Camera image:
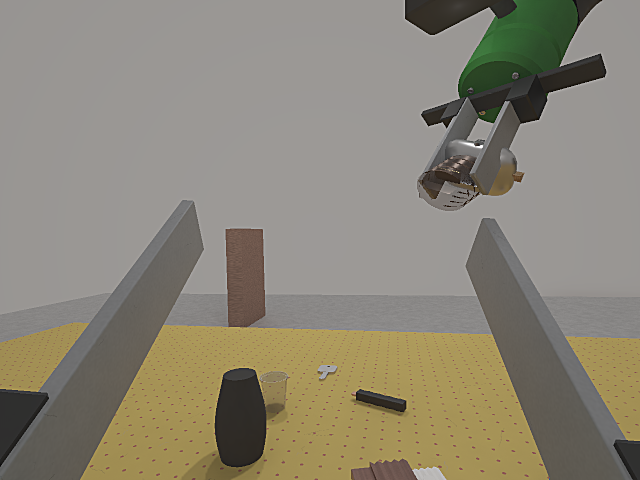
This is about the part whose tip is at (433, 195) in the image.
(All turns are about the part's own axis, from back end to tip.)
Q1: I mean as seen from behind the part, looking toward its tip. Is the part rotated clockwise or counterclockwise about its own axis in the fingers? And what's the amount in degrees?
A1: 21° counterclockwise
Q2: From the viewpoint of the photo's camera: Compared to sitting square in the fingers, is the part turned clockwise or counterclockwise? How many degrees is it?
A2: 21° clockwise
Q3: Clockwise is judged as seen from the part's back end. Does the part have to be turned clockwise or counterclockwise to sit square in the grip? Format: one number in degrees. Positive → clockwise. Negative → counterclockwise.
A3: 21
